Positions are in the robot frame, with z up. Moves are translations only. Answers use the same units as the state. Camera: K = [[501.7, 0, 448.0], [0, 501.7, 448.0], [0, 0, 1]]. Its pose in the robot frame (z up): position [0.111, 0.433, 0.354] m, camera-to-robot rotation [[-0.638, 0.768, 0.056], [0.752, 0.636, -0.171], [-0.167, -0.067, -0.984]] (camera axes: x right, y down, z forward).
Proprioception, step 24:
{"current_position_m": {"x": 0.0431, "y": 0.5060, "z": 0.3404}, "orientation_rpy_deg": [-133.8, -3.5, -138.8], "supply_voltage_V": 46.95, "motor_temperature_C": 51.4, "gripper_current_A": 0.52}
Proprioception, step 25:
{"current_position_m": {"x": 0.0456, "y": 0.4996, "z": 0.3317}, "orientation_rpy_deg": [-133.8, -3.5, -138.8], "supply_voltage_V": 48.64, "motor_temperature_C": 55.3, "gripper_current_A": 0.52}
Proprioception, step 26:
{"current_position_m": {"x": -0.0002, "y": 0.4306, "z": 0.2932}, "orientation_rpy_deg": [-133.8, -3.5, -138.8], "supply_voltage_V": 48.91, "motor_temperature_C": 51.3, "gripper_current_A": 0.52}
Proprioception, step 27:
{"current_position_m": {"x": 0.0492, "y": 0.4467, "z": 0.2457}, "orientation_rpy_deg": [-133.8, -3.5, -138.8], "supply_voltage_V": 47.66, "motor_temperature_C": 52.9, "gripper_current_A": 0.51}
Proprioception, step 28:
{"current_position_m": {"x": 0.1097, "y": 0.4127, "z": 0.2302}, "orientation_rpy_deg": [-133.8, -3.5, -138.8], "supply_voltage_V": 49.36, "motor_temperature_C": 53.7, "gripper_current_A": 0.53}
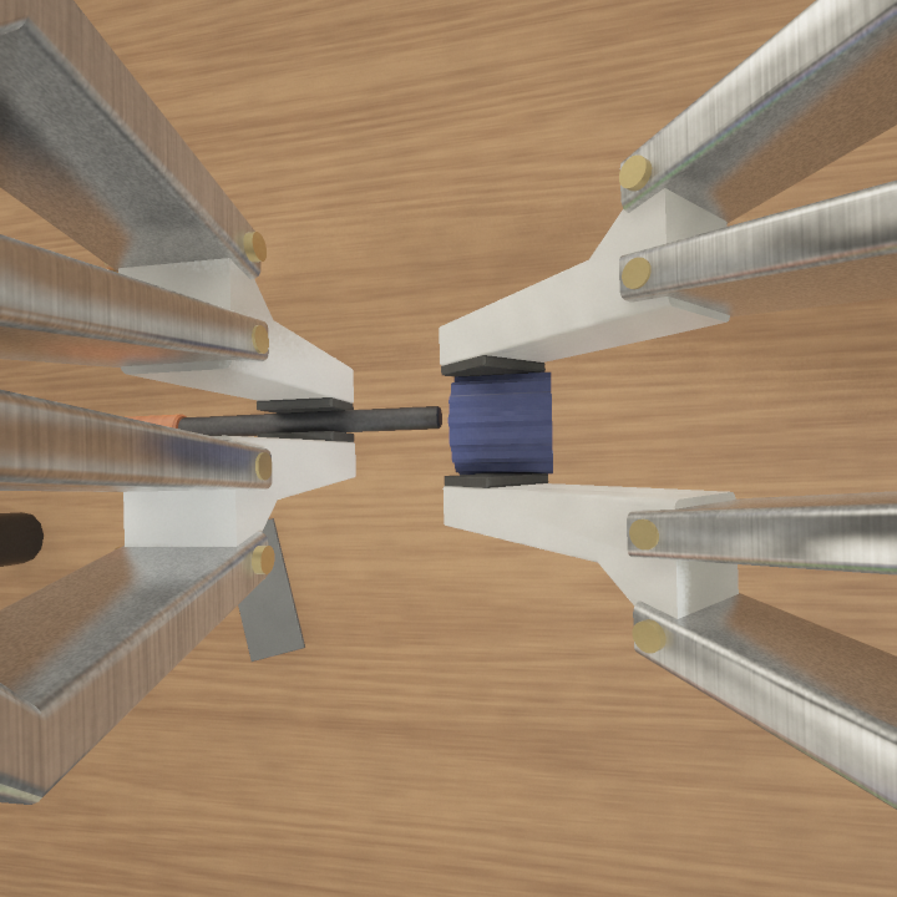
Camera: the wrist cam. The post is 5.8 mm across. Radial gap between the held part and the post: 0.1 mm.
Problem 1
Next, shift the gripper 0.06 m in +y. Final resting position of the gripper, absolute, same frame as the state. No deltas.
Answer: {"x": 0.1097, "y": 0.4727, "z": 0.2302}
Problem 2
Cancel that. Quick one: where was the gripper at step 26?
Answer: {"x": -0.0002, "y": 0.4306, "z": 0.2932}
